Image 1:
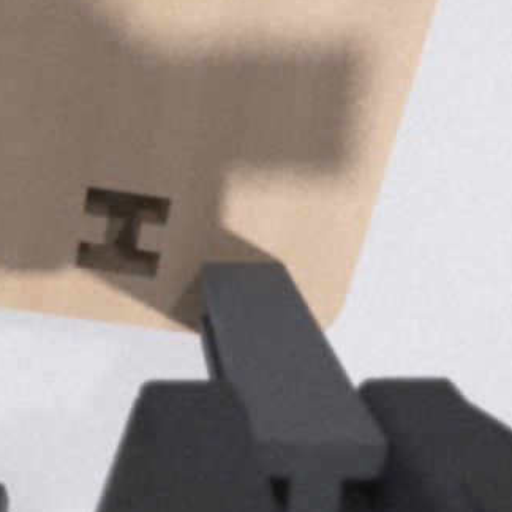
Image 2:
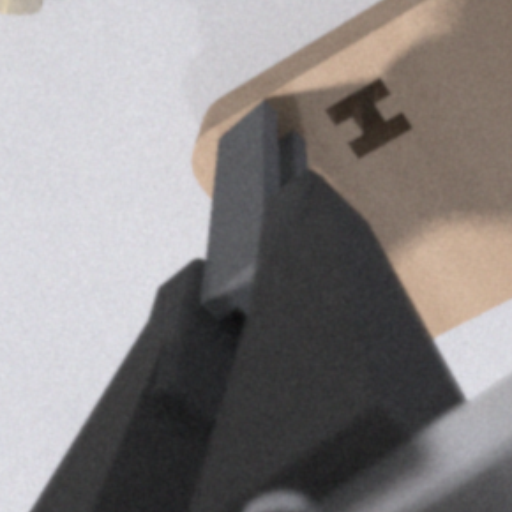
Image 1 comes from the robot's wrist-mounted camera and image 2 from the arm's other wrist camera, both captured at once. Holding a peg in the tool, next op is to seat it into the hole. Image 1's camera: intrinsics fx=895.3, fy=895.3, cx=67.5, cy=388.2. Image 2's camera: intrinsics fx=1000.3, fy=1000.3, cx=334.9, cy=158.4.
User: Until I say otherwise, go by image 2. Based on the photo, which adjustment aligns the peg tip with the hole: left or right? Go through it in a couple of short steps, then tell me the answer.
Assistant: Tip at [262, 139], hole at [368, 119]
Gap along the axis ≈ 0.6 mm
Pushed straight in, it lands at [262, 138]
Its miss has a component of 105.6 px left
Scale that way ≈ 6.26 px/mm
Offset = 105.6 / 6.26 = 16.9 mm
Answer: right
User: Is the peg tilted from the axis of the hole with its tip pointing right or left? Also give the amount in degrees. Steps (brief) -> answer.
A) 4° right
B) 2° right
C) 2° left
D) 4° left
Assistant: Tip at [262, 139]
20 mm back along its center line: [261, 197]
If it were straight, that would be at [252, 196]
The difference has a component of 8.9 px right
At about 7.06 px/mm, that's 8.9 / 7.06 = 1.3 mm
Its rear end leans asin(1.3 / 20) = 4° that way, so its tip points left
Answer: D
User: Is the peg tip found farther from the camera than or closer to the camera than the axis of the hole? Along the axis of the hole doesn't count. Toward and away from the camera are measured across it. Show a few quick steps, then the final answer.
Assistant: Image 2: tip at [262, 139], hole at [368, 119]
Image 1: tip at [240, 300], hole at [122, 233]
Let g be the gap along the axis, d the offset away from image 2's camera, and s the offset to the right in image 2
s ≈ -16.9 mm
In image 2 it looks 1.9 mm out along the axis: 0.38 g + 0.91 d + 0.13 s = 1.9
In image 1 it looks 10.5 mm out along the axis: 0.3 g - 0.58 d - 0.76 s = 10.5
Solving: g = 0.5 mm, d = 4.3 mm
Answer: farther
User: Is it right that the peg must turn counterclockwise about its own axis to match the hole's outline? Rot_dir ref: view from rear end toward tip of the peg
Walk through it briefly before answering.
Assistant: Across its tip, its midline runs from [239, 159] to [284, 120]
Matched to the hole, that would run from [236, 155] to [287, 124]
So it's rolled about 9° counterclockwise
Answer: no
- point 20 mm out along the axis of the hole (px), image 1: [130, 291]
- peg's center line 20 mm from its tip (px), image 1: [263, 361]
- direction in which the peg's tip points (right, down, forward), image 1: [0.05, -0.41, 0.91]
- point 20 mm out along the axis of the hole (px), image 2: [373, 173]
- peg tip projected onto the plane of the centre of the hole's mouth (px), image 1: [239, 298]
